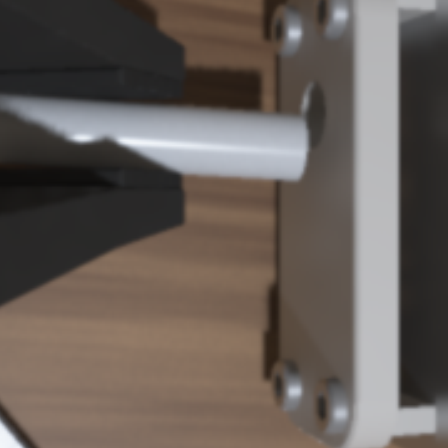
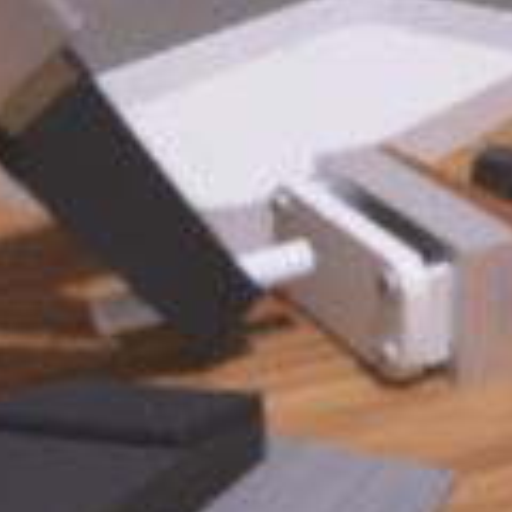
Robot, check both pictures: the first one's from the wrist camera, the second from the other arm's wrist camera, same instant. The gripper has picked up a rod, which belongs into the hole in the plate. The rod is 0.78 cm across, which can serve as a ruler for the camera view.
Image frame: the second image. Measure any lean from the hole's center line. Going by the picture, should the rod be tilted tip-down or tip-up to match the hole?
tip-down
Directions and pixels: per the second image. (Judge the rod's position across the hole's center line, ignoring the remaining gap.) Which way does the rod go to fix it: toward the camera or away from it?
Away from the camera, 4.5 mm.
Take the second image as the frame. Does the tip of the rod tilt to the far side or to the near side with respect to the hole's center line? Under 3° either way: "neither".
Near side
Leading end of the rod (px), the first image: (298, 147)
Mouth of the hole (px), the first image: (313, 114)
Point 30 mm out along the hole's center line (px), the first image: (59, 107)
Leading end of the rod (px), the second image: (306, 259)
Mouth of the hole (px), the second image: (307, 257)
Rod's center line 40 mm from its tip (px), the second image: (125, 309)
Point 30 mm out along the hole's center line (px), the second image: (177, 287)
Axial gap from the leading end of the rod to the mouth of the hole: 2.6 mm
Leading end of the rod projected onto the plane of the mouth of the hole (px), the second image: (317, 256)
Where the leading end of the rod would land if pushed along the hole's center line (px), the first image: (319, 147)
